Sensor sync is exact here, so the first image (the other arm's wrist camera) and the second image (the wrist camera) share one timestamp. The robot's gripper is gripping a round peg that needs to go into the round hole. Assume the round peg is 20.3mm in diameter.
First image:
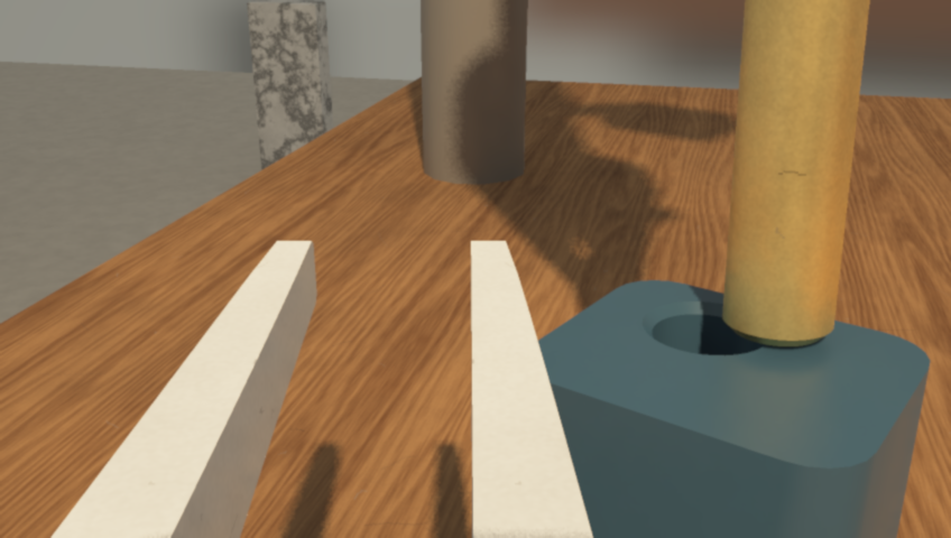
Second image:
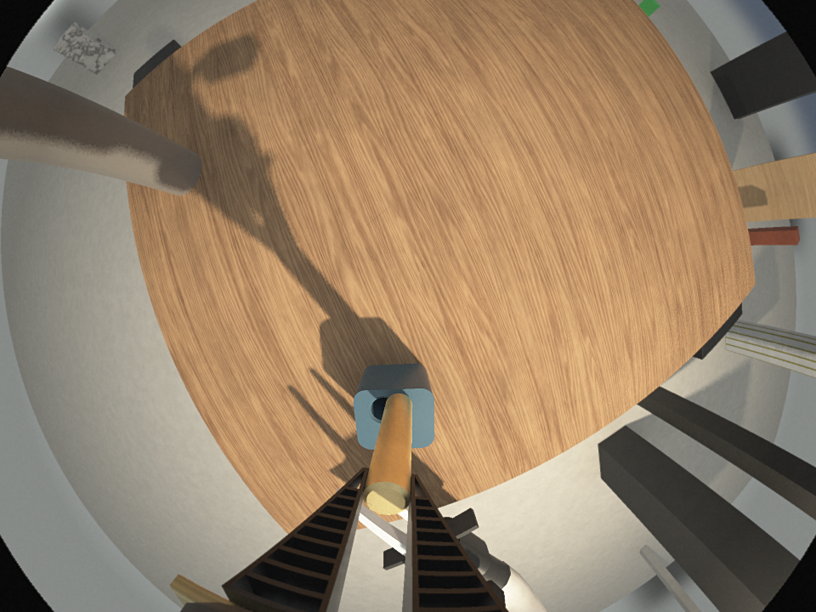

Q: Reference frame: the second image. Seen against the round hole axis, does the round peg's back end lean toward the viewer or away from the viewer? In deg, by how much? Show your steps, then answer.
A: Tip at (399, 404)
50 mm back along its center line: (394, 436)
If it were straight, that would be at (398, 439)
The difference has a component of 3.0 px toward the viewer
At about 1.36 px/mm, that's 3.0 / 1.36 = 2.2 mm
Its back end leans asin(2.2 / 50) = 3° that way, so its tip points away from the viewer
=> 3 degrees toward
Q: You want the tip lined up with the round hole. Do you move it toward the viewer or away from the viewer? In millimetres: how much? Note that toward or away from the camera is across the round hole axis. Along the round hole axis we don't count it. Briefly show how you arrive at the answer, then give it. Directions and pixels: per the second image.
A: The second image: tip at (399, 404), round hole at (383, 410)
The first image: tip at (776, 330), round hole at (706, 326)
Let g be the gap along the axis, d the offset away from the second image's camera, and s the offset to the right in the second image
s ≈ 11.3 mm
In the second image it looks -5.9 mm out along the axis: 0.46 g + 0.89 d - 0.05 s = -5.9
In the first image it looks 0.8 mm out along the axis: 0.91 g - 0.37 d - 0.2 s = 0.8
Solving: g = 0.8 mm, d = -6.4 mm
=> 6.4 mm away
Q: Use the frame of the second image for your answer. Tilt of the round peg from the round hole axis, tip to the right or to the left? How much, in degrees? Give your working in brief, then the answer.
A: Tip at (399, 404)
50 mm back along its center line: (394, 436)
If it were straight, that would be at (398, 439)
The difference has a component of 4.2 px to the left
At about 1.66 px/mm, that's 4.2 / 1.66 = 2.5 mm
Its back end leans asin(2.5 / 50) = 3° that way, so its tip points to the right
=> 3 degrees right
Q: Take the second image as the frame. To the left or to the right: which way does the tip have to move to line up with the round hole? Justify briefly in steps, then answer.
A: Tip at (399, 404), round hole at (383, 410)
Gap along the axis ≈ 0.7 mm
Pushed straight in, it lands at (399, 404)
Its miss has a component of 14.8 px to the right
Scale that way ≈ 1.31 px/mm
Offset = 14.8 / 1.31 = 11.3 mm
=> left
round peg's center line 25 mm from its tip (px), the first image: (787, 202)
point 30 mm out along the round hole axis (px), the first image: (720, 178)
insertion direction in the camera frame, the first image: [0.01, 0.93, 0.37]
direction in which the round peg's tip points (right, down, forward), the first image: [0.01, 0.95, 0.30]
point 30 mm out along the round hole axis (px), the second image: (381, 430)
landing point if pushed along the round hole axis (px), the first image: (776, 333)
